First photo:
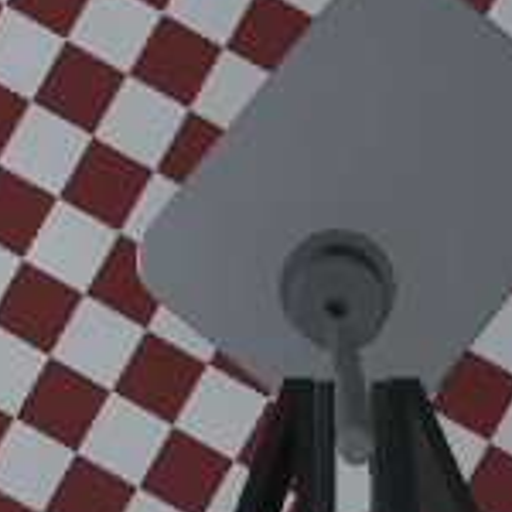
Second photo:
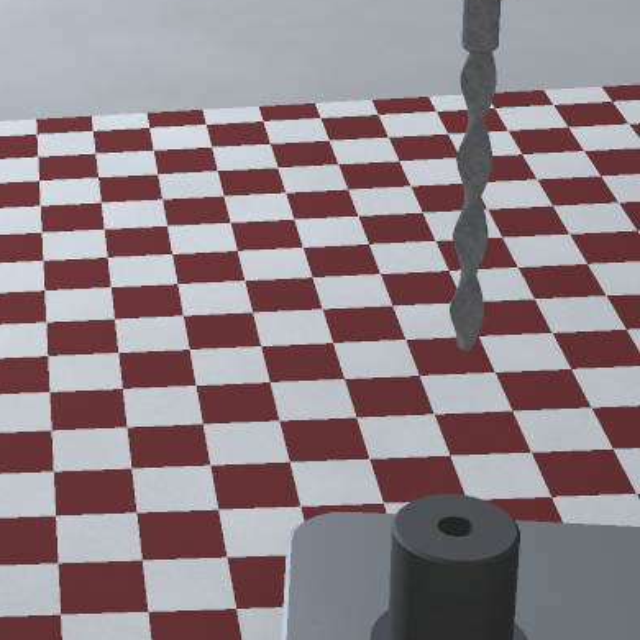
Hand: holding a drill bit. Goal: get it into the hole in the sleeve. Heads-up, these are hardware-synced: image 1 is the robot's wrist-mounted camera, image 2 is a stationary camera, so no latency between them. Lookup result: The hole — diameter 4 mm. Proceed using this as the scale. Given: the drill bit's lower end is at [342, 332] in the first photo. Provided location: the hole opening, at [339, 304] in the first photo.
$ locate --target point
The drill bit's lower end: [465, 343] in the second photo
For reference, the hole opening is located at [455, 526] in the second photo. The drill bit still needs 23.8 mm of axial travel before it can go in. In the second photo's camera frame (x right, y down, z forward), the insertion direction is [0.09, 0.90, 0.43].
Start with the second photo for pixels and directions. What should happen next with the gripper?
It's lined up and straight, so slide it straight in.

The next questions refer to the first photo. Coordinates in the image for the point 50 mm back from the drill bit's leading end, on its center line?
[352, 418]

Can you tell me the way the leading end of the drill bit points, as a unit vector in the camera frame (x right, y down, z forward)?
[0.00, 0.01, 1.00]

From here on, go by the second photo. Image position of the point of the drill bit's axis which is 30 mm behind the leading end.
[478, 85]

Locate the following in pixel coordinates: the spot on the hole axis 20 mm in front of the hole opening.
[463, 373]

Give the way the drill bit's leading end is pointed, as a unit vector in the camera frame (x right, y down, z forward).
[0.09, 0.90, 0.43]

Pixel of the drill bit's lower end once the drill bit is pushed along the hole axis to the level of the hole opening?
[455, 526]

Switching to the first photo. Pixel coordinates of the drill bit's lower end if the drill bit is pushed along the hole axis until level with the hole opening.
[339, 304]
